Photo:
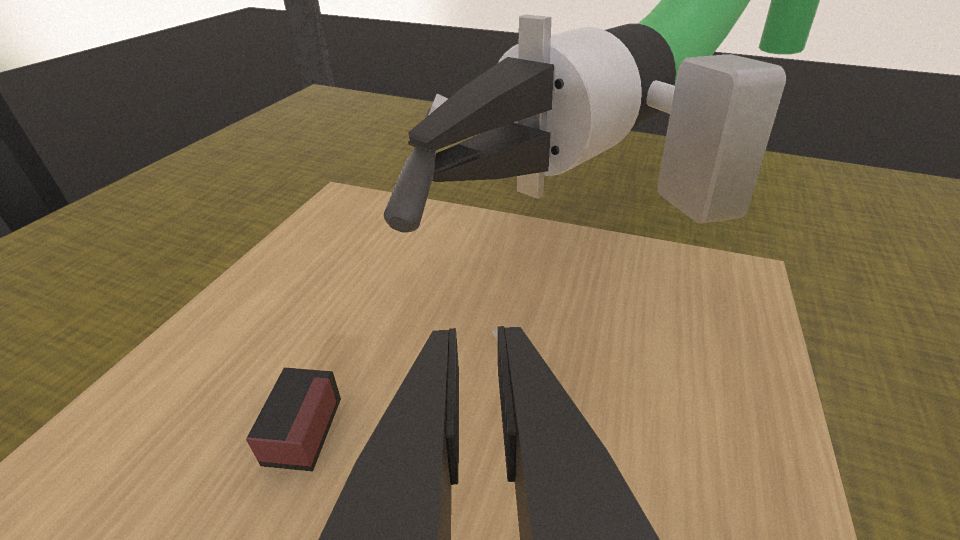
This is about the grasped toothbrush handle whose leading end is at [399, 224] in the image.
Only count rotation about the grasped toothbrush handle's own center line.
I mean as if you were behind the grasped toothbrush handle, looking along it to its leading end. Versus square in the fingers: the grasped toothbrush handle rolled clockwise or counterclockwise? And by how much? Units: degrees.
Counterclockwise, 26 deg
